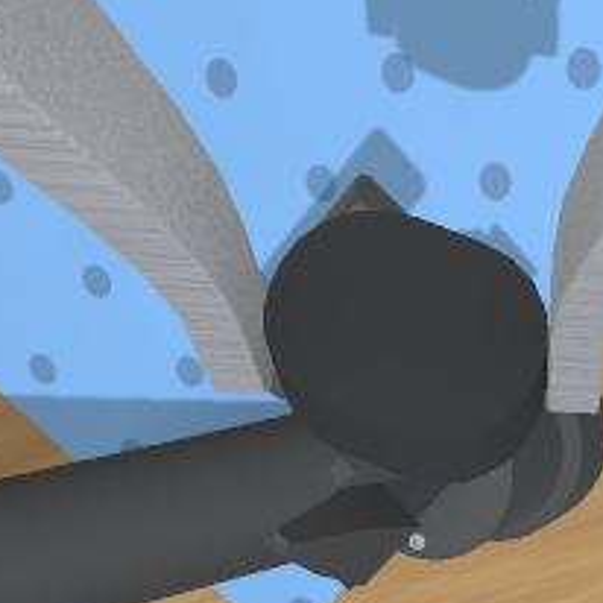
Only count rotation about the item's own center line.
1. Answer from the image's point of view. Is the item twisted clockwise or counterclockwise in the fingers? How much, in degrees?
clockwise, 20°
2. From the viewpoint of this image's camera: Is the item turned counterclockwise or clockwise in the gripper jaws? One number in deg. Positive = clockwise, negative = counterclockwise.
20
